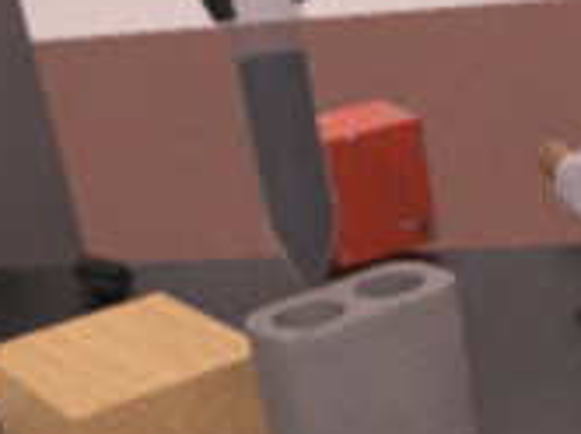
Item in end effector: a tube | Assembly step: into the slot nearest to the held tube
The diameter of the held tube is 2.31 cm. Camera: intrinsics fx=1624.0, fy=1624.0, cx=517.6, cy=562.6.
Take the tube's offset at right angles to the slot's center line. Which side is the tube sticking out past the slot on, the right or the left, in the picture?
right
